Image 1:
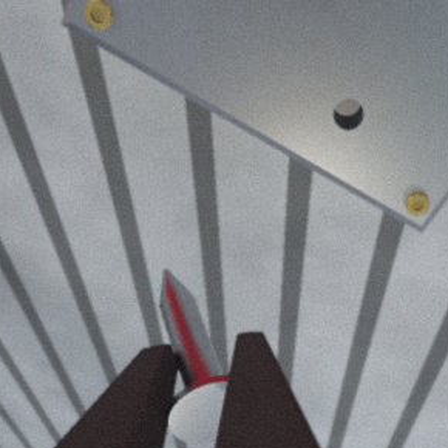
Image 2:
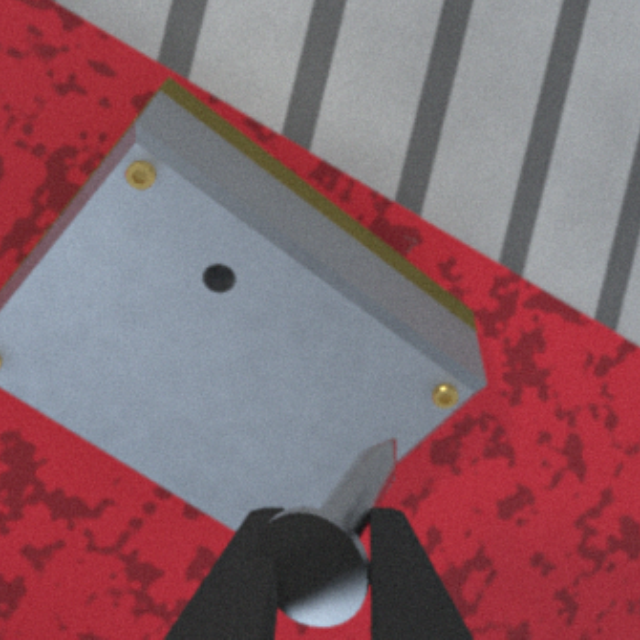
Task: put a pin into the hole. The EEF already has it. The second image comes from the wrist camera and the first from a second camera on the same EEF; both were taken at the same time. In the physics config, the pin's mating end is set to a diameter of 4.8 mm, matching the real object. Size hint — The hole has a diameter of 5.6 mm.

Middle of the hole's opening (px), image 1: (348, 114)
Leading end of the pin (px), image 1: (165, 270)
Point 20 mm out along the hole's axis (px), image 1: (353, 153)
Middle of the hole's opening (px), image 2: (219, 278)
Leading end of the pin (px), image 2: (393, 440)
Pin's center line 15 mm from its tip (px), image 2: (351, 504)
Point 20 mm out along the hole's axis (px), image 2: (197, 348)
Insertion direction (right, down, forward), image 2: [0.00, -0.40, 0.92]
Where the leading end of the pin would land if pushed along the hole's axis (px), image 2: (384, 261)
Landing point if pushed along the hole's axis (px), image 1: (206, 158)

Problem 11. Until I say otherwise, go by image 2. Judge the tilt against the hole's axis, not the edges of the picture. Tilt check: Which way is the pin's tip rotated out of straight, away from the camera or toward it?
The tip is rotated 12° away from the camera.

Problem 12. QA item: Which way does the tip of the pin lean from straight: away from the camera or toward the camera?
The tip leans 12° away from the camera.

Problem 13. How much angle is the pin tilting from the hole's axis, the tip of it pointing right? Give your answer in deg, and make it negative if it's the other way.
20

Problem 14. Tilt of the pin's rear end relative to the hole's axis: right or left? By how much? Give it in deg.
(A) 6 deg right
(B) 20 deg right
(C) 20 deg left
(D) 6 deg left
C

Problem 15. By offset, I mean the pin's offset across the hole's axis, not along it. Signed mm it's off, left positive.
-26.7 mm

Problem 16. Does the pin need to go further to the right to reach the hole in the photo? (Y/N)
N

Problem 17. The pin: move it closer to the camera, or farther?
Farther

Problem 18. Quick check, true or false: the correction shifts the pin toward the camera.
False

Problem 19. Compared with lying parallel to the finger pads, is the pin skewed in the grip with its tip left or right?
Right

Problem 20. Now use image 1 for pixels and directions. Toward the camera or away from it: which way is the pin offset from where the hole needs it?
Away

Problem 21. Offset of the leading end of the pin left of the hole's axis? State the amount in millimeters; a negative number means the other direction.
24.7

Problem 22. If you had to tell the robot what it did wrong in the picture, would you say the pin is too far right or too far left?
I'd say it's too far left.
